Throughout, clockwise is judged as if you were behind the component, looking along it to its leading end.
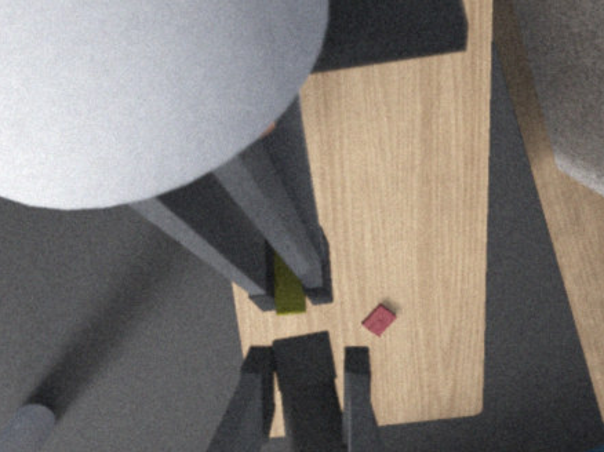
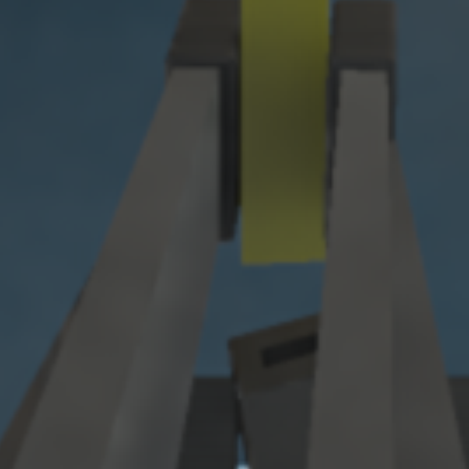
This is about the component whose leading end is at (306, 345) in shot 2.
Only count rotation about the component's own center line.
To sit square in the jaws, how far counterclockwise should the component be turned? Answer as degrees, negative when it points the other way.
9
